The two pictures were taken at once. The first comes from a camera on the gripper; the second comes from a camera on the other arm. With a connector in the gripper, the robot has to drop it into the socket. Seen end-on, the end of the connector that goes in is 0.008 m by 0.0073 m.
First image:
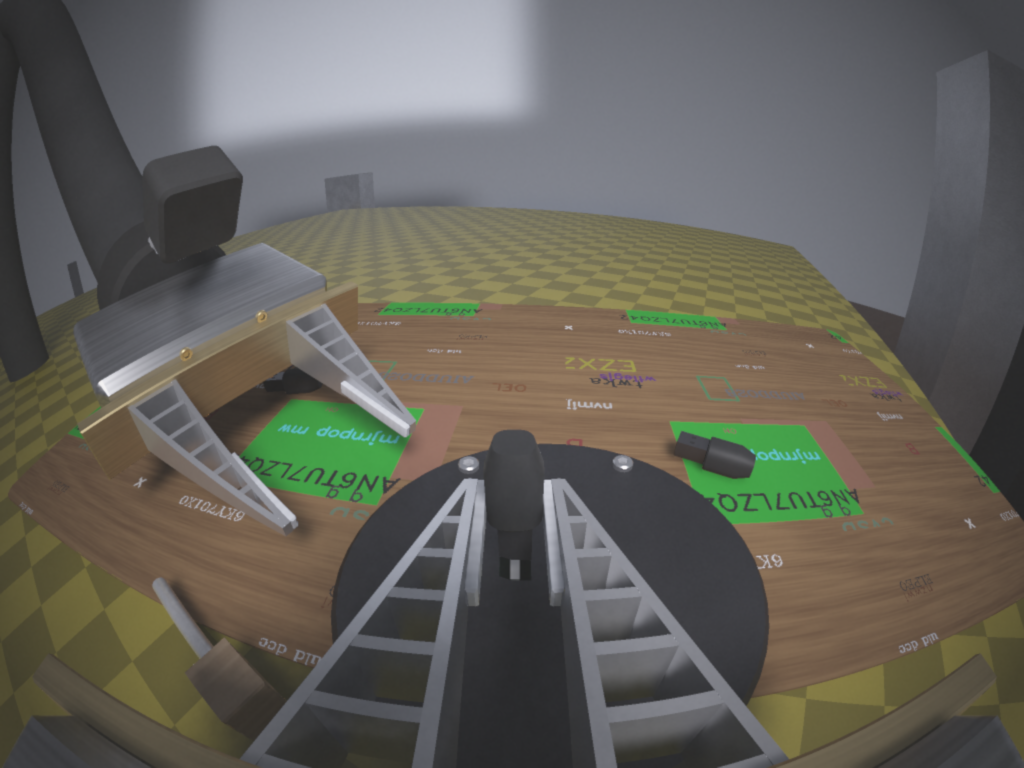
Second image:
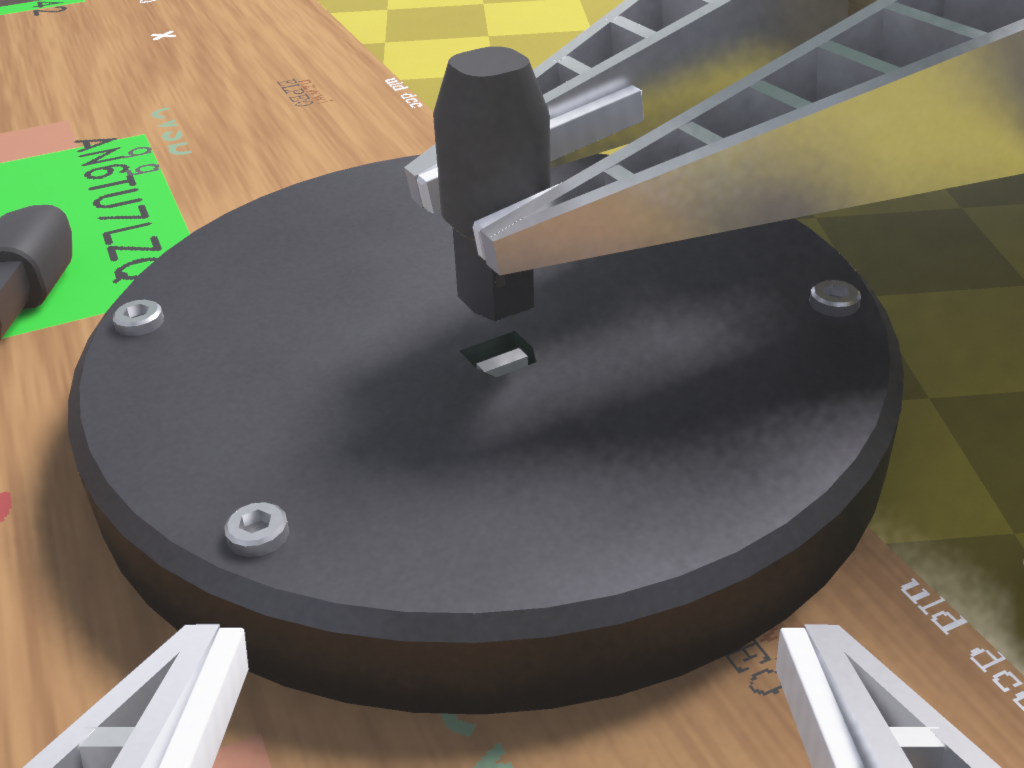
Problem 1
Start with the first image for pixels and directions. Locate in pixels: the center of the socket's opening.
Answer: (515, 566)

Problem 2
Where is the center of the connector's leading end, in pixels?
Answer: (515, 547)

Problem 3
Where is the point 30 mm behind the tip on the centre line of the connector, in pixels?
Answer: (513, 445)

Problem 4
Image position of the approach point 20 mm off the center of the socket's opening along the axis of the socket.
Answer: (515, 511)

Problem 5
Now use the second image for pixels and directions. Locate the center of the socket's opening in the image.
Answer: (501, 354)

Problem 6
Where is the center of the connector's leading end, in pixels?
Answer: (499, 302)

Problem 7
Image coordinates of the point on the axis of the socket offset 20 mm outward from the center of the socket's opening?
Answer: (494, 216)

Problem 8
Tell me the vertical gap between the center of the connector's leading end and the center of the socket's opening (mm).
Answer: 8.0 mm

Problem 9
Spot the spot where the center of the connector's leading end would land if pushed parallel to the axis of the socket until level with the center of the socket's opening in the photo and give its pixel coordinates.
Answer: (502, 354)

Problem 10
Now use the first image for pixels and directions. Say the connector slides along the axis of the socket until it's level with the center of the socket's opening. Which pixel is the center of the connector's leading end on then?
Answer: (515, 567)
